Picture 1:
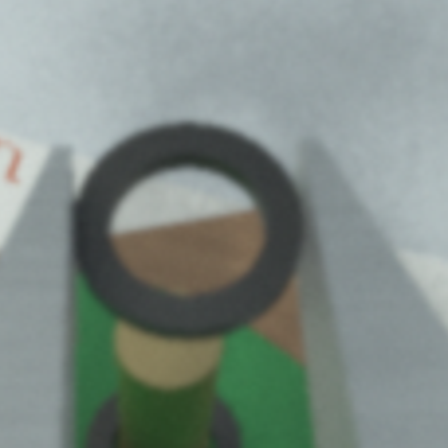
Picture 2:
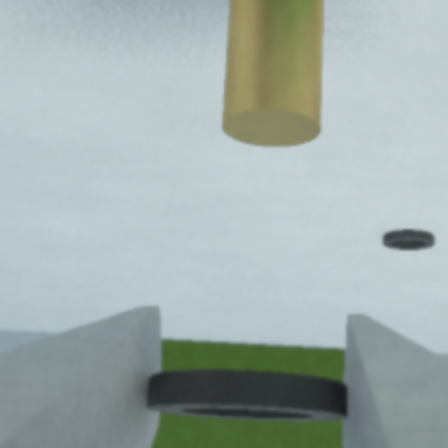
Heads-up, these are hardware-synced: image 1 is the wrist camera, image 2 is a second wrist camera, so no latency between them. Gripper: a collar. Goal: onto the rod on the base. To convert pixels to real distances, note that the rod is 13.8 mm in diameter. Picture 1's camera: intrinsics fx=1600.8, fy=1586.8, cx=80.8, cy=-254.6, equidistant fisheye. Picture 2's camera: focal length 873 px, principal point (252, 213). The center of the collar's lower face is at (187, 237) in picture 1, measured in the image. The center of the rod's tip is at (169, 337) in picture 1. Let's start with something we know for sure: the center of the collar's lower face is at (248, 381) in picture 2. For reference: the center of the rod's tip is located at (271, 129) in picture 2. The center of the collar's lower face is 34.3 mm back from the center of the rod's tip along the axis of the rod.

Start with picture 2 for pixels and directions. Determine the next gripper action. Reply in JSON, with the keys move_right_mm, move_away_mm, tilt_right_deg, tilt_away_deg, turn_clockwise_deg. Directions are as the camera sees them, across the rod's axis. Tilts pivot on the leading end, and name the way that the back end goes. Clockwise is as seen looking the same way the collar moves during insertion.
{"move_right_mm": 1.5, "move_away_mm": 0.0, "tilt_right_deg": 0, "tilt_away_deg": 0, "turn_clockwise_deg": 0}
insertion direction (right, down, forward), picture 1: [0.03, 0.65, 0.76]
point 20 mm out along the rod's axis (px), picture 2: (264, 271)
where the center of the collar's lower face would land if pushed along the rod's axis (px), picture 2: (260, 128)
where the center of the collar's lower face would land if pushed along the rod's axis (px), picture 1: (180, 337)
